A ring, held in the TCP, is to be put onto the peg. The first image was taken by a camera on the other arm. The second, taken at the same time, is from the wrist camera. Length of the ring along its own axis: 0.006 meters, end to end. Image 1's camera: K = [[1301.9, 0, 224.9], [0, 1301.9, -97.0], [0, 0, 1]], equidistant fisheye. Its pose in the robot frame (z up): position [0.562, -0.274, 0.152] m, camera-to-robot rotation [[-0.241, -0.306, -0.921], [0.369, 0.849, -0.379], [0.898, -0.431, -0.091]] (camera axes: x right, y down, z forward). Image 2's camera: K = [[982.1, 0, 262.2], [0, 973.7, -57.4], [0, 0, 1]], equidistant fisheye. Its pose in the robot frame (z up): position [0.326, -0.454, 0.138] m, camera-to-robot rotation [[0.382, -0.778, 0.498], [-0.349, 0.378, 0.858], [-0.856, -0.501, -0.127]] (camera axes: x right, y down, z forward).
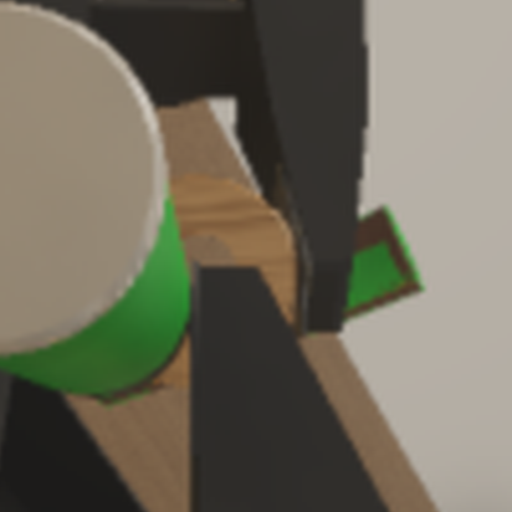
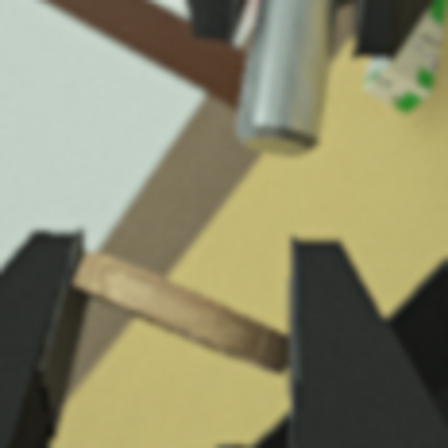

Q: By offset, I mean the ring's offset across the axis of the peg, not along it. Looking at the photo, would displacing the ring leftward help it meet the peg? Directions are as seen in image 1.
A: Yes

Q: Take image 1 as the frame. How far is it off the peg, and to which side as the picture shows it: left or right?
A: 9 mm to the right

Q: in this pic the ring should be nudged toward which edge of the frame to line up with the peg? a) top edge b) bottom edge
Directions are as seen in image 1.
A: b

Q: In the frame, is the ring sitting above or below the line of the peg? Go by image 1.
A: Above
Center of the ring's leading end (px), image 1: (189, 279)
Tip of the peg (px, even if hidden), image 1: (119, 329)
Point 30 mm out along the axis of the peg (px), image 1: (134, 345)
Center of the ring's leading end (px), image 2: (191, 299)
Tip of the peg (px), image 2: (276, 147)
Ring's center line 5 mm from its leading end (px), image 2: (178, 327)
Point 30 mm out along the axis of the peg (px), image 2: (250, 313)
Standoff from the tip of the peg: 30 mm
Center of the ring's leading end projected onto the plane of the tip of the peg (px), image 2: (222, 122)
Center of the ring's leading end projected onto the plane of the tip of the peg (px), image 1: (183, 252)

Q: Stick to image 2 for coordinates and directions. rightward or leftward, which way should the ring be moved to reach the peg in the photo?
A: rightward

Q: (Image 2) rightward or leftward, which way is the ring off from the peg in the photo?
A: leftward
